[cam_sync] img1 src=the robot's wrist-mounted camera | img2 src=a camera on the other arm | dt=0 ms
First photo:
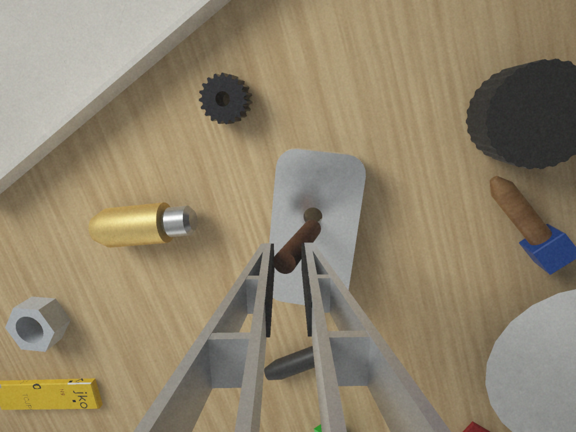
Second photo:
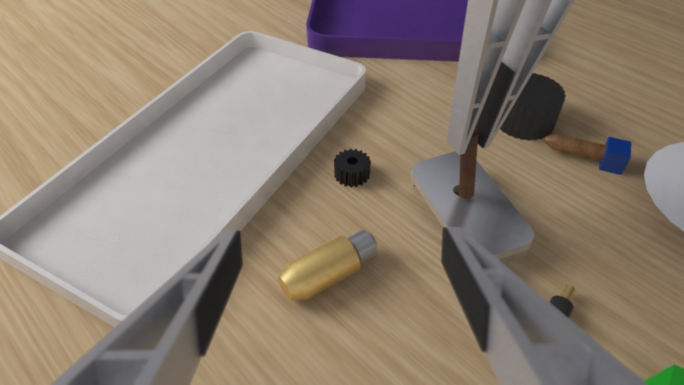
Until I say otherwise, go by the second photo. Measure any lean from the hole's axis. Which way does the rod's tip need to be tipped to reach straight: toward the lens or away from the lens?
Toward the lens, by 5°.

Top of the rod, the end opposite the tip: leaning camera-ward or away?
Camera-ward

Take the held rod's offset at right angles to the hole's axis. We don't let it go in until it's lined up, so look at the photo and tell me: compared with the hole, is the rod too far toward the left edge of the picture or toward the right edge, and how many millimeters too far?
Toward the right edge, 3 mm

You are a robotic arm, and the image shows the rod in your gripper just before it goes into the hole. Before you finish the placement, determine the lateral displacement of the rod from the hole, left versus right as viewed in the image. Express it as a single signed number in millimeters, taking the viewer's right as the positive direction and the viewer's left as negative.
+3 mm

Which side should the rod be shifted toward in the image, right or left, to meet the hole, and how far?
Left, 3 mm

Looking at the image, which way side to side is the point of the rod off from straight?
Right

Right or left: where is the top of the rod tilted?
left

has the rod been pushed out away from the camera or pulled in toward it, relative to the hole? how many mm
pulled in toward the camera, 3 mm

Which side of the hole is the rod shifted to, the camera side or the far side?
The camera side, 3 mm.
